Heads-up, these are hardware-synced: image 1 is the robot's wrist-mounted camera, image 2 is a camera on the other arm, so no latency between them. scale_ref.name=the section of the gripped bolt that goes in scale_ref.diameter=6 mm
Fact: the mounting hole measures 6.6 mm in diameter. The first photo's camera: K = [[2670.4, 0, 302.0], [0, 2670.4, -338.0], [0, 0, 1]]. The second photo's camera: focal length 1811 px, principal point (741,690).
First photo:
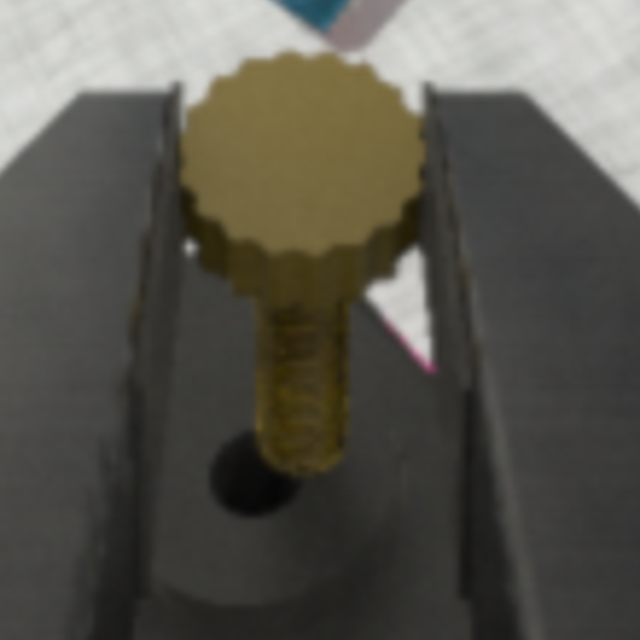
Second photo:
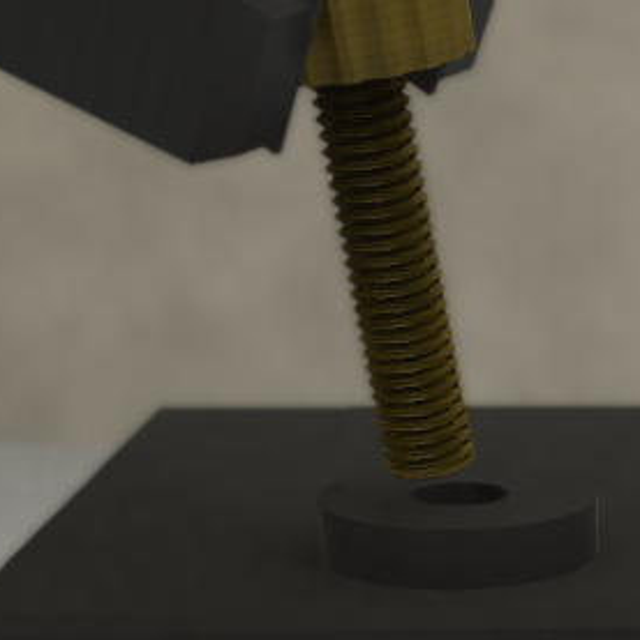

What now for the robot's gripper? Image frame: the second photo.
Swing the gripped bolt's tail end 8° right and 8° to the far side, pivoting on its tip. Shift the gripped bolt 1.8 mm right and 3.2 mm to the far side. Then push it straight in.
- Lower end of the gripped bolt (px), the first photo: (302,436)
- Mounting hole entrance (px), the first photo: (257,472)
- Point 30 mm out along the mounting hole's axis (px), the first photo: (148,200)
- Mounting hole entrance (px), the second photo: (459,493)
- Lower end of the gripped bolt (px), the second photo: (430,463)
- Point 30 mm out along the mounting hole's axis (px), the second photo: (442,20)
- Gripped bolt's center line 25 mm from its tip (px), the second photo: (354,67)
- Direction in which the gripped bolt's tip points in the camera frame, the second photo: [0.09, 0.86, 0.49]
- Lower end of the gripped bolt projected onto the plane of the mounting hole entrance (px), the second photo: (432,505)
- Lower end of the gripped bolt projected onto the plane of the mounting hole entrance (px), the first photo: (311,459)
